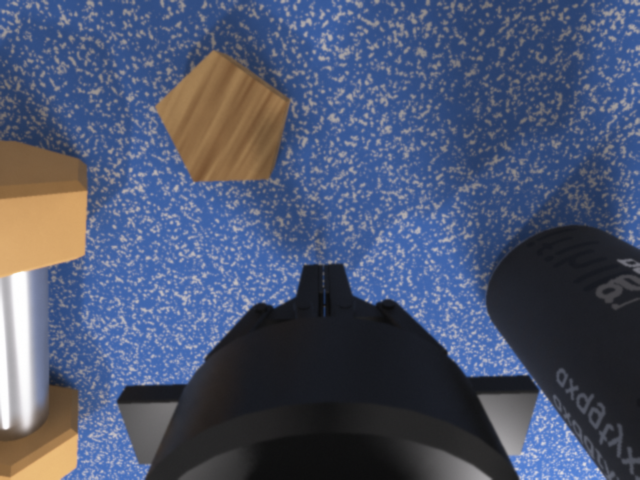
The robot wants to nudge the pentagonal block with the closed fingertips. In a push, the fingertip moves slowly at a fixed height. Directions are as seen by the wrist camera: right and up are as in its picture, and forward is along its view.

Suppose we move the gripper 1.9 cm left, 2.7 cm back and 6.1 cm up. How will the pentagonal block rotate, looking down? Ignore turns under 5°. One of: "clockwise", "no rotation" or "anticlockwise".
anticlockwise
